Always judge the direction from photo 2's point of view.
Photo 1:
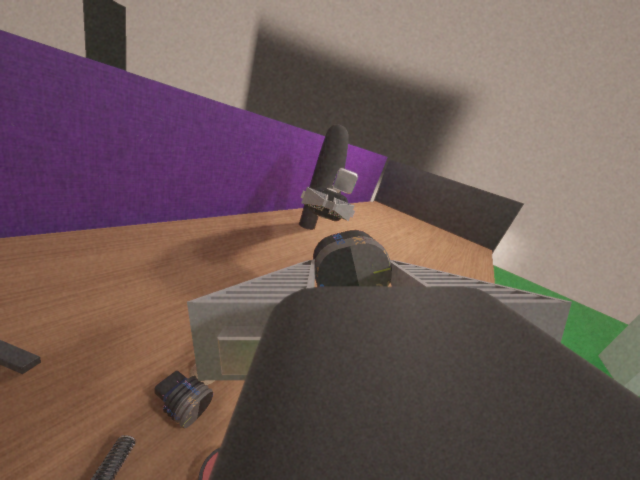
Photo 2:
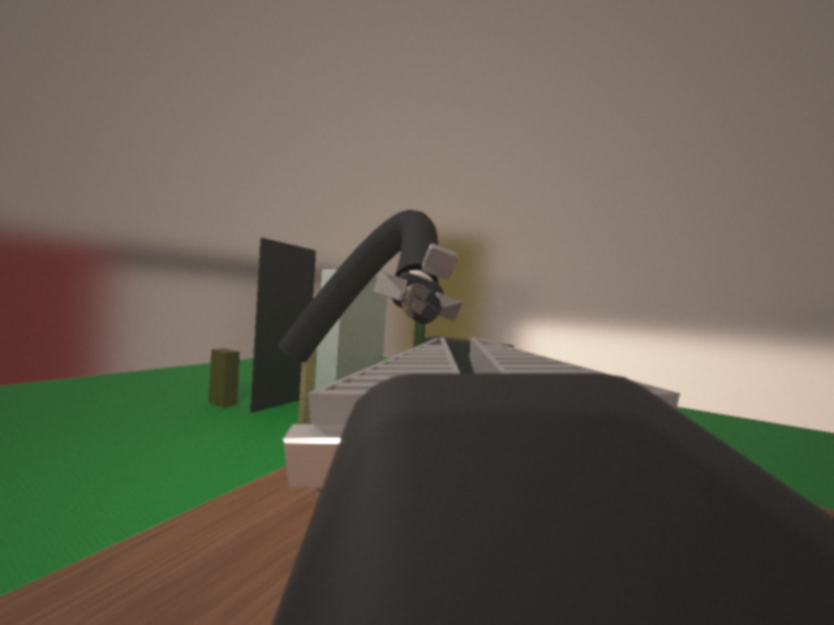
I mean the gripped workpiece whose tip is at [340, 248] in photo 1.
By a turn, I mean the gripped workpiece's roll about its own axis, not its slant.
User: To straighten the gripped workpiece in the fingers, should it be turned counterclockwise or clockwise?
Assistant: counterclockwise

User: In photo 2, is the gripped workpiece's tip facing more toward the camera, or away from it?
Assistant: toward
